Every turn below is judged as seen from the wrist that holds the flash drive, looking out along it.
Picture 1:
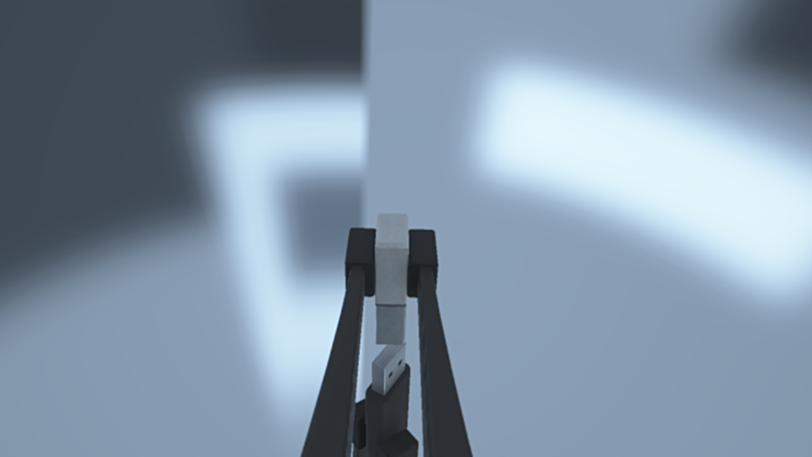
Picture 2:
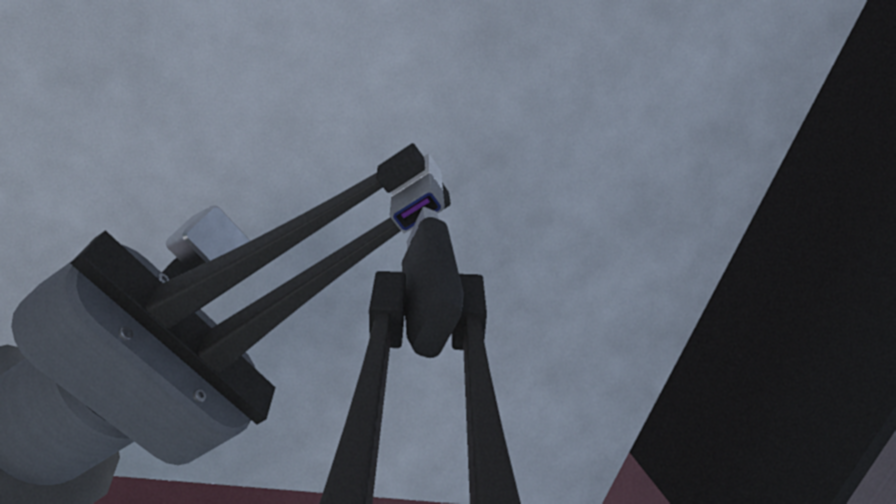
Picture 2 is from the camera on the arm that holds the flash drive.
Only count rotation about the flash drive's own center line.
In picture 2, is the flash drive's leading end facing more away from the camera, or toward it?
Away
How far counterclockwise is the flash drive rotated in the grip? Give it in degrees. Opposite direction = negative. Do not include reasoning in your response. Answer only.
-23
